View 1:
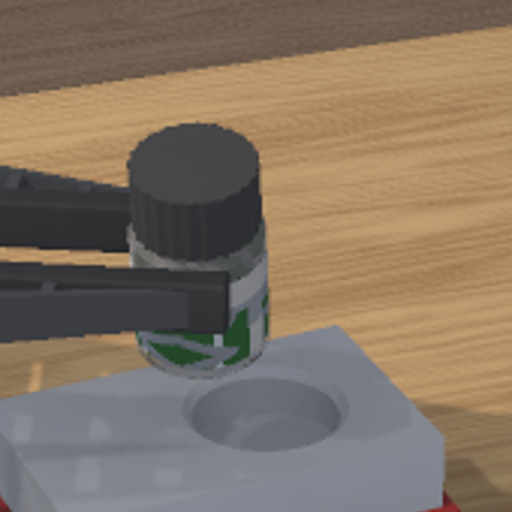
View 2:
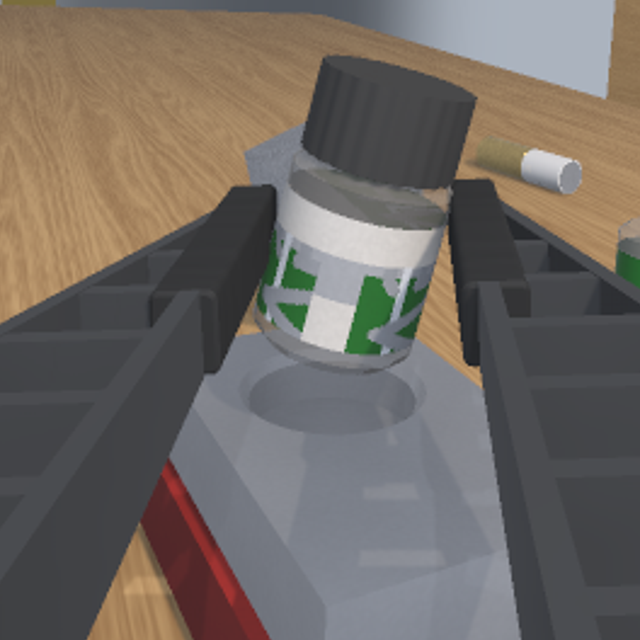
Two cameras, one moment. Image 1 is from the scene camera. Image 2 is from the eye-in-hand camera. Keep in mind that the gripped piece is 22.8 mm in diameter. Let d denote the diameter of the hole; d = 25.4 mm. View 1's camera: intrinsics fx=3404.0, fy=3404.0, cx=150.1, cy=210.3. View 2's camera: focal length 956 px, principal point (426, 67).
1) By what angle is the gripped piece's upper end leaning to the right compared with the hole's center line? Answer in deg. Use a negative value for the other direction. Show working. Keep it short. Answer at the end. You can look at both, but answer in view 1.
Lower end at (203, 342)
30 mm back along its center line: (195, 205)
If it were straight, that would be at (201, 185)
The difference has a component of 5.7 px to the left
At about 6.07 px/mm, that's 5.7 / 6.07 = 0.9 mm
Its upper end leans asin(0.9 / 30) = 2° that way, so its lower end points to the right
Answer: -2
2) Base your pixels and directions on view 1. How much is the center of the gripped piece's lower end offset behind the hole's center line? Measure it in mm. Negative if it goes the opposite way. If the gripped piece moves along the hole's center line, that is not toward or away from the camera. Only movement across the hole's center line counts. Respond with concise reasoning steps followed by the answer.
View 1: lower end at (203, 342), hole at (265, 407)
View 2: lower end at (329, 340), hole at (333, 387)
Let g be the gap along the axis, d the offset away from view 1's camera, and s the offset to the right in view 1
s ≈ -10.5 mm
In view 1 it looks 11.0 mm out along the axis: 0.86 g + 0.51 d + 0.01 s = 11.0
In view 2 it looks -0.9 mm across the axis (right is positive): -1.0 d - 0.05 s = -0.9
Solving: g = 12.1 mm, d = 1.4 mm
Answer: 1.4
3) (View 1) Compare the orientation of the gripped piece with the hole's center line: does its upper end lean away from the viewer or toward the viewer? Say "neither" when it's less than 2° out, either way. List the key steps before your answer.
Lower end at (203, 342)
30 mm back along its center line: (195, 205)
If it were straight, that would be at (201, 185)
The difference has a component of 16.5 px toward the viewer
At about 2.78 px/mm, that's 16.5 / 2.78 = 5.9 mm
Its upper end leans asin(5.9 / 30) = 11° that way, so its lower end points away from the viewer
Answer: toward
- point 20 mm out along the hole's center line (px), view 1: (265, 305)
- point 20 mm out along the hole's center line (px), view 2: (340, 261)
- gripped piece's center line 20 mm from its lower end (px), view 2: (365, 207)
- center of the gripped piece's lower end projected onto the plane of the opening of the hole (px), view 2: (325, 421)
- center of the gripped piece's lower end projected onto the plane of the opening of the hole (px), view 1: (204, 403)
